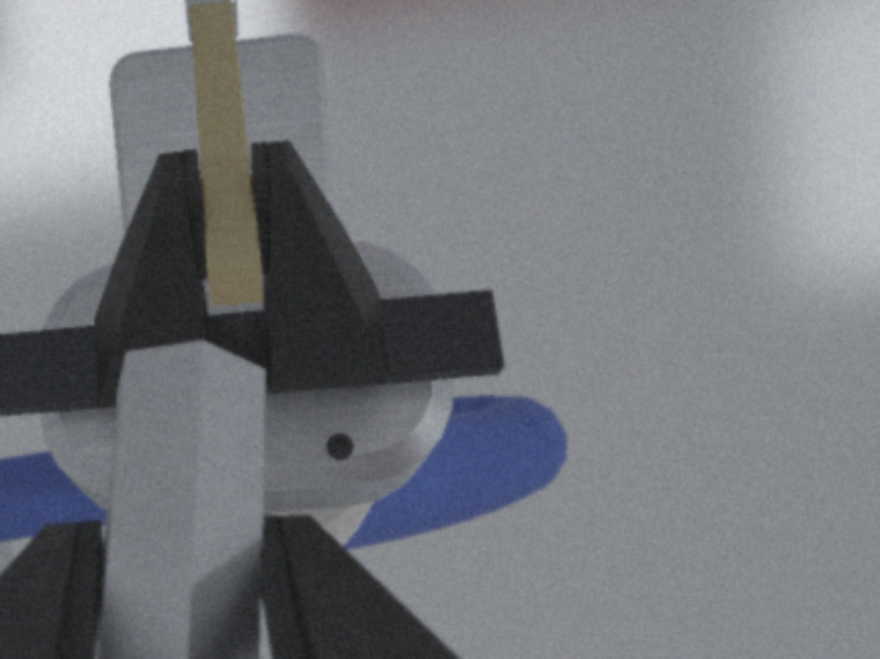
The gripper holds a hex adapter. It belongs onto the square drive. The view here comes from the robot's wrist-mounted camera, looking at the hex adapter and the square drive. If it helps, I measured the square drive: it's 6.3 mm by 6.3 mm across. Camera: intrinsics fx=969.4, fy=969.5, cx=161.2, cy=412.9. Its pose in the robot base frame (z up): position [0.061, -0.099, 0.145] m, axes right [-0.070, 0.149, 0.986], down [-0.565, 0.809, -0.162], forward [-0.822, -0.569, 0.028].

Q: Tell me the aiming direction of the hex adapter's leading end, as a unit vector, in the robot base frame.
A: [0.15, -0.96, 0.22]
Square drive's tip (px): (235, 287)
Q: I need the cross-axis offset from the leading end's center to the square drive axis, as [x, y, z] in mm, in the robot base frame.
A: [-15.9, 0.7, 5.7]
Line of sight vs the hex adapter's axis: 62°
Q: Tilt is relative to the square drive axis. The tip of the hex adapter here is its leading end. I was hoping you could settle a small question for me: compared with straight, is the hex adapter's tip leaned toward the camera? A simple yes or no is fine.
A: Yes
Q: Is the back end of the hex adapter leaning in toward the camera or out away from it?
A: away
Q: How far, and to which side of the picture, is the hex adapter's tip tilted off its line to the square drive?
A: 6° to the right
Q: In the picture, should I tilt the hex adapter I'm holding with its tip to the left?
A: Yes
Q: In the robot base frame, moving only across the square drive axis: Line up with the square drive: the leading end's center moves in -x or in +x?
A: -x
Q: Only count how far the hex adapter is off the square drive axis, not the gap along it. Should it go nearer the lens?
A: No
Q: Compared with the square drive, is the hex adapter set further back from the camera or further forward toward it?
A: Further forward
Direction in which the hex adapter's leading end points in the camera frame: [0.06, -0.90, 0.44]
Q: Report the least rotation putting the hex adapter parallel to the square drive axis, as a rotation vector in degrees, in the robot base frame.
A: [5, -1, -8]
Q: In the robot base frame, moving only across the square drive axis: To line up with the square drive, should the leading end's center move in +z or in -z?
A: +z
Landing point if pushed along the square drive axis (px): (180, 190)
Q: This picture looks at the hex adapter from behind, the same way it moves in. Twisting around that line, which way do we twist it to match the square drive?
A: Counterclockwise.
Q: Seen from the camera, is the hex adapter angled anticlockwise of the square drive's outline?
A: No
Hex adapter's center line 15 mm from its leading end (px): (180, 532)
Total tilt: 10°
